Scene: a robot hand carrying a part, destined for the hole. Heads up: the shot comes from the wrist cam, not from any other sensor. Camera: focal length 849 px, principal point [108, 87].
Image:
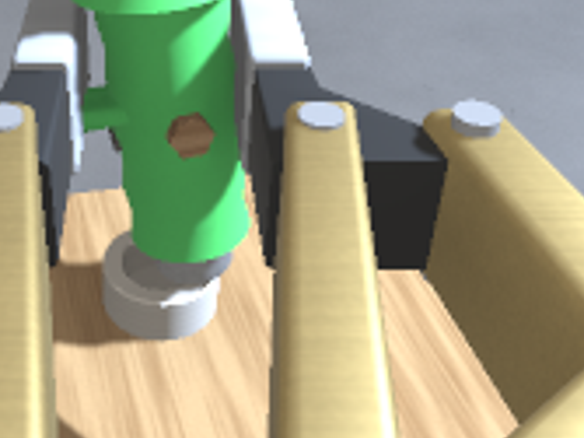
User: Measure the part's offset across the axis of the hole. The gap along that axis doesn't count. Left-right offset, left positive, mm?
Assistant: -5 mm
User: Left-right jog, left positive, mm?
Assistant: 5 mm
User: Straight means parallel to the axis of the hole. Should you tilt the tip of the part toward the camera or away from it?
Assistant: away
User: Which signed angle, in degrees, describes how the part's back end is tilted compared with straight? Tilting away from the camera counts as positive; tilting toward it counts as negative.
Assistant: +4°
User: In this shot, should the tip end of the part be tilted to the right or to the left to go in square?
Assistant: It should be tilted to the left.
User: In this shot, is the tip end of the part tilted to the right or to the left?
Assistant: It's tilted to the right.
